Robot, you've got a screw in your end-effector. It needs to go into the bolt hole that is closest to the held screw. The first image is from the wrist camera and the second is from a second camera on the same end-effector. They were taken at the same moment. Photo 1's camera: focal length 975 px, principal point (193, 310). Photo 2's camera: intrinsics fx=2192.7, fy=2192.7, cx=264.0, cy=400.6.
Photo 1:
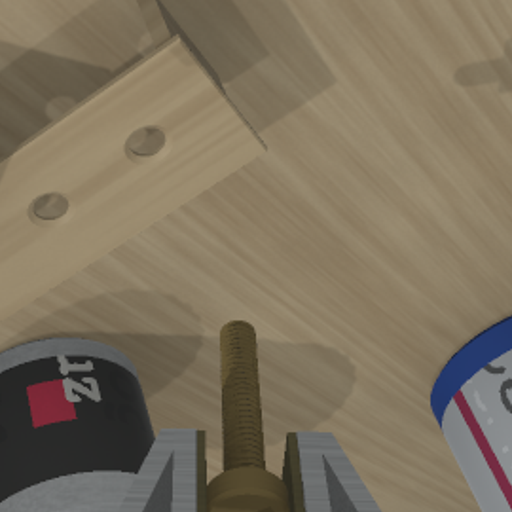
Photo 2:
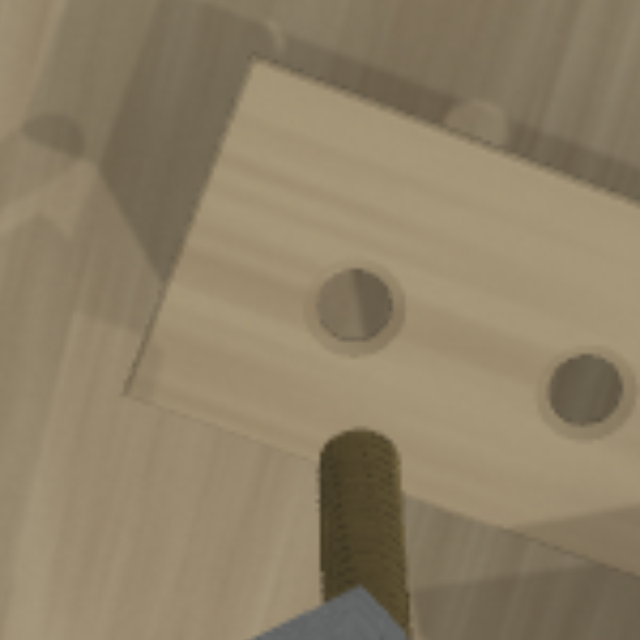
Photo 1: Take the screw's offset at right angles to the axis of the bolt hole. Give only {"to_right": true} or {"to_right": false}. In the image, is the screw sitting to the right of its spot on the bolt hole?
{"to_right": true}

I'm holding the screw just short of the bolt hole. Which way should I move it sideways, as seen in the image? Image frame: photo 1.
Left.

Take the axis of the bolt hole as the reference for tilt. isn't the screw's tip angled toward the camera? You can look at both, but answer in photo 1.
no

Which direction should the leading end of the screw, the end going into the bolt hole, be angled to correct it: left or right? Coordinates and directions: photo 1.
left

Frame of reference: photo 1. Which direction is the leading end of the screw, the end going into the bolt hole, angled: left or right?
right
